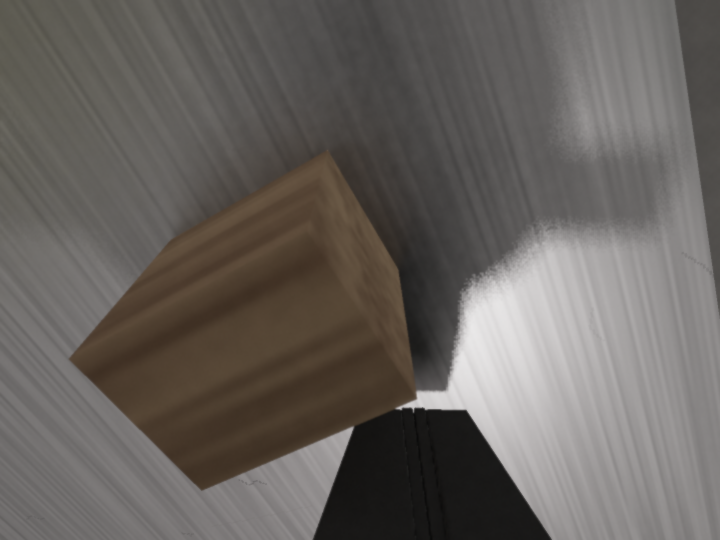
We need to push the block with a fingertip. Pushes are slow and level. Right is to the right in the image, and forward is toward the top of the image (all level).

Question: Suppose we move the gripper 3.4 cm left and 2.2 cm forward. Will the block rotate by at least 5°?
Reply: Yes.

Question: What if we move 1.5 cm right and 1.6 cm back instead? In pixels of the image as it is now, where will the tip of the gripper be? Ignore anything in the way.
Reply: (482, 483)
